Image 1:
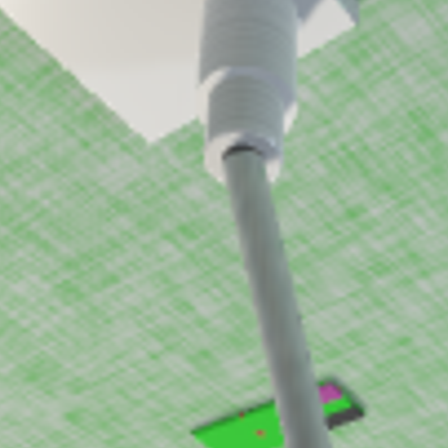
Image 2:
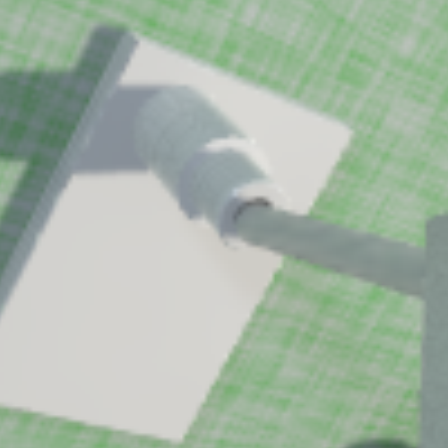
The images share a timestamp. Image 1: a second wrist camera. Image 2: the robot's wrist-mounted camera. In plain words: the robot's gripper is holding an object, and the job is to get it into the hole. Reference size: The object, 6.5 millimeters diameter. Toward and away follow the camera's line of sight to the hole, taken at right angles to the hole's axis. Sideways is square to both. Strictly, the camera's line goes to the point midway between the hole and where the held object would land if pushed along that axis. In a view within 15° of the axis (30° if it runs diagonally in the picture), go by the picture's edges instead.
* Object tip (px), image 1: (242, 163)
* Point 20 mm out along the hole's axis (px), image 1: (238, 257)
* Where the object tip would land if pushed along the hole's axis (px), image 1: (242, 158)
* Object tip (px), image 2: (254, 223)
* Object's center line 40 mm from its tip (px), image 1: (297, 396)
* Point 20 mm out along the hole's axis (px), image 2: (309, 279)
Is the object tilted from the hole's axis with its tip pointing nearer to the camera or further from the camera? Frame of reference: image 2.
Further
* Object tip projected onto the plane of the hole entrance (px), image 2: (251, 220)
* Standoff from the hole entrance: 1.2 mm
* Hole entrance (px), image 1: (243, 161)
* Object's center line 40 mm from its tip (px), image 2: (402, 267)
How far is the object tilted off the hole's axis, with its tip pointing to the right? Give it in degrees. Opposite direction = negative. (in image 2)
-16
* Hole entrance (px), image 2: (255, 218)
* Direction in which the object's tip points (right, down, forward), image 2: [-0.58, -0.17, 0.80]
